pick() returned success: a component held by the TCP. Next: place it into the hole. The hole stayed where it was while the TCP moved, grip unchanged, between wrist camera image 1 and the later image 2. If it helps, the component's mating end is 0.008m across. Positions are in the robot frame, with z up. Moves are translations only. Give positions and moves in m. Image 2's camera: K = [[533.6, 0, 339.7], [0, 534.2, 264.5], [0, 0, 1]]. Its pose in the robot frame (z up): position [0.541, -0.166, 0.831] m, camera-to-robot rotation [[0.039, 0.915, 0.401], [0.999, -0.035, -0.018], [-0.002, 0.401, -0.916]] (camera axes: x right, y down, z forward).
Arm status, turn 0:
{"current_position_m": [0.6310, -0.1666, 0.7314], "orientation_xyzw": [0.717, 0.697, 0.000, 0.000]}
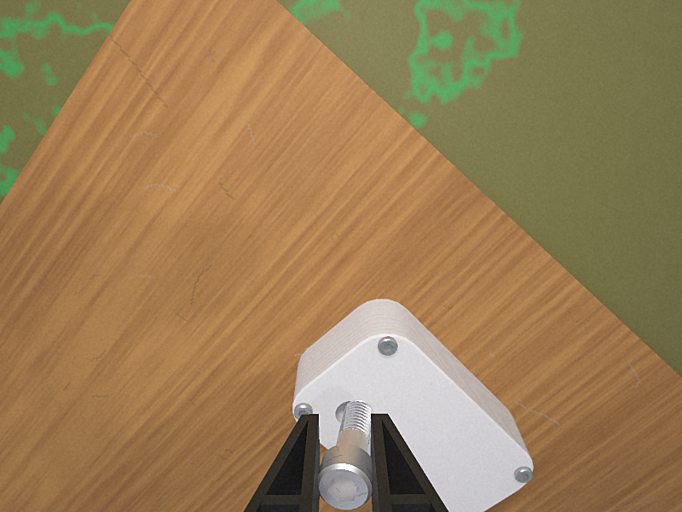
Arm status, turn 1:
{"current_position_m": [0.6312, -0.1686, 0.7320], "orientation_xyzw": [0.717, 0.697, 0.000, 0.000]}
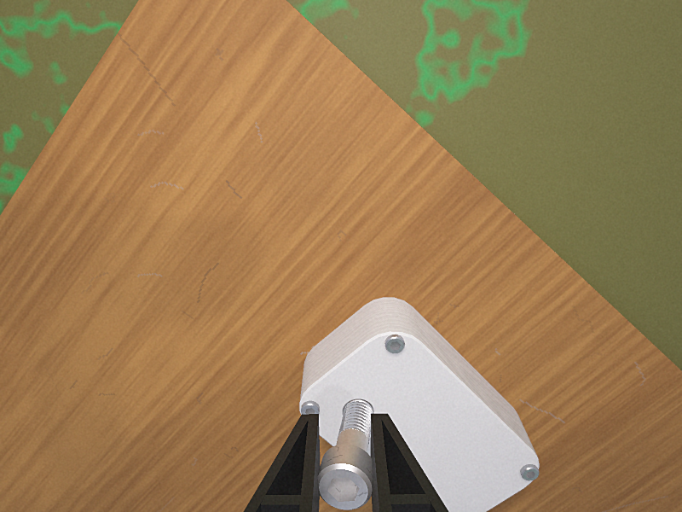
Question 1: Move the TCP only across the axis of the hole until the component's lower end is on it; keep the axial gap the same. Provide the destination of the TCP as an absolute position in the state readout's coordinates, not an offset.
[0.6413, -0.1687, 0.7320]

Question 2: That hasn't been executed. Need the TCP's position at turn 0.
[0.6310, -0.1666, 0.7314]

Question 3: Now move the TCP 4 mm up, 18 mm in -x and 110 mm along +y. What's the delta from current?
[-0.0180, 0.1100, 0.0040]
